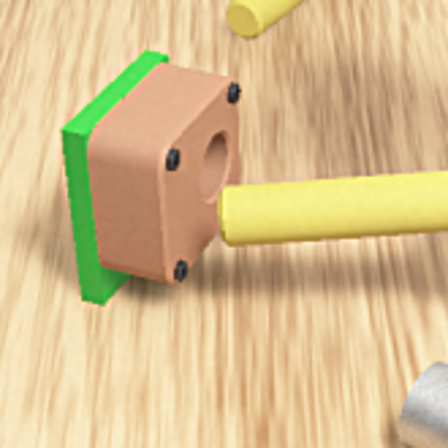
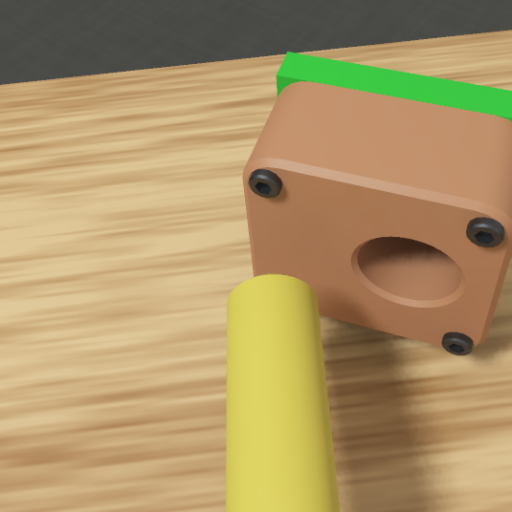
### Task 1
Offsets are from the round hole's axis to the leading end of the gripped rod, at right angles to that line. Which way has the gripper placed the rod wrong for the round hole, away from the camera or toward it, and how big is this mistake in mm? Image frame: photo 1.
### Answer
Toward the camera, 19.1 mm.

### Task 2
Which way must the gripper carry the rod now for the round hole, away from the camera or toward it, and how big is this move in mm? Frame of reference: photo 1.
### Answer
Away from the camera, 19.1 mm.

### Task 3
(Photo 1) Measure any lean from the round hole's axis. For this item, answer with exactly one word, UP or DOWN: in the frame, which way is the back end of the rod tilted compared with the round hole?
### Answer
UP

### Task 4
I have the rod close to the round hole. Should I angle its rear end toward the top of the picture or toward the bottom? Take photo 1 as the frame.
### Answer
Bottom

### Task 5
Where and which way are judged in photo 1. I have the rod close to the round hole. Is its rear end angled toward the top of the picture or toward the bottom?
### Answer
Top

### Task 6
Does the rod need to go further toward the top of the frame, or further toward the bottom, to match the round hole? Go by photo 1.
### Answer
Further toward the top

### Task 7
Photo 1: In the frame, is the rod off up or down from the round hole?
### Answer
down

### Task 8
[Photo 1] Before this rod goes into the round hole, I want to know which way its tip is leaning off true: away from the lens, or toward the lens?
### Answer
Toward the lens

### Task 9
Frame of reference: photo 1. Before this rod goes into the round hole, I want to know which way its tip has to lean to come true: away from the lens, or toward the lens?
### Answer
Away from the lens

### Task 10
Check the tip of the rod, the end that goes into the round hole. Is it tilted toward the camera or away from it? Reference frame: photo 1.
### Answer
Toward the camera
